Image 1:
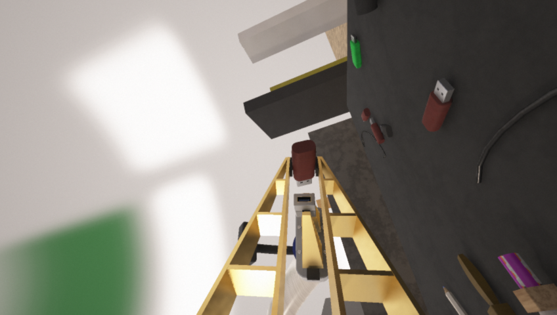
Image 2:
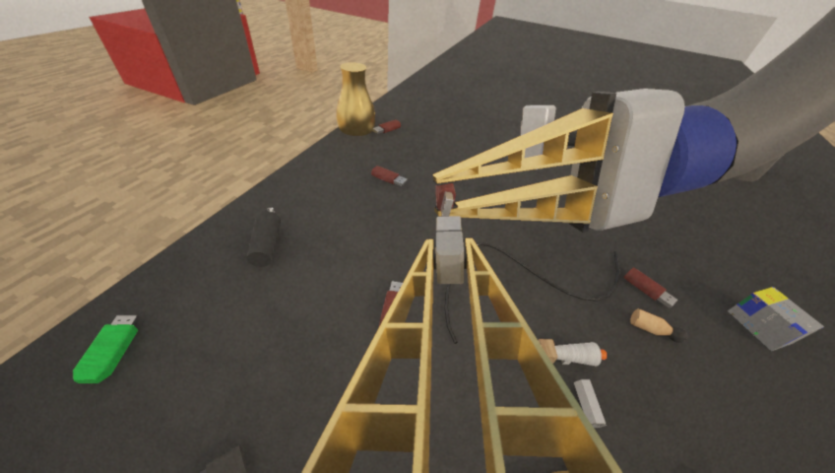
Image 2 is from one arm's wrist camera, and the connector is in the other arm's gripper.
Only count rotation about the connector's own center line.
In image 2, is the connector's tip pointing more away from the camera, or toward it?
Toward
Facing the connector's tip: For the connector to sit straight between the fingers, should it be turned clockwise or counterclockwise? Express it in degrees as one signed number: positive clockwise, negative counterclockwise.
-15
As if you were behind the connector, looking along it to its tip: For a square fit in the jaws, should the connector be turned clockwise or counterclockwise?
Clockwise
